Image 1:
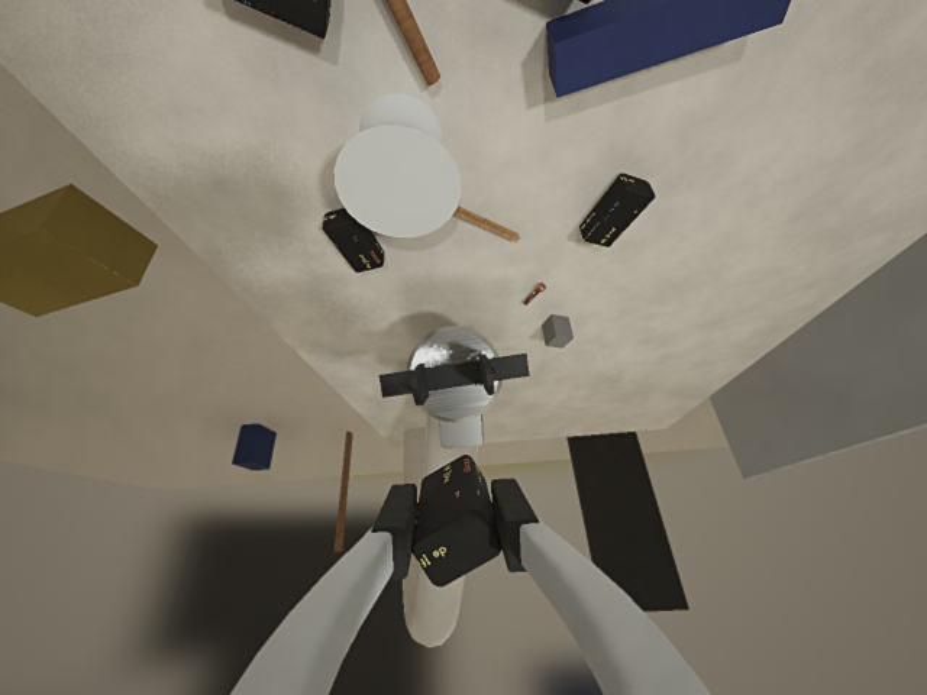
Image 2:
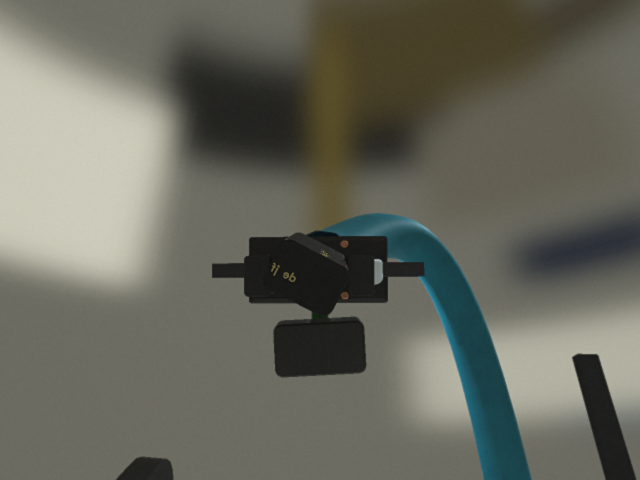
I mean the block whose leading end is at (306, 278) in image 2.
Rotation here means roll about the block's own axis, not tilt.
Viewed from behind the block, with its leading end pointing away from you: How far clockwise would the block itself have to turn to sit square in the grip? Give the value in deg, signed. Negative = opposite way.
28
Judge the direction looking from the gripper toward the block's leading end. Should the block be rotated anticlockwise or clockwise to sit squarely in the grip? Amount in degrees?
Clockwise, 28 degrees
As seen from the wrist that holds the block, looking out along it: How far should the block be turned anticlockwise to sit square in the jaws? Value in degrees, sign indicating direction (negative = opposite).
-28
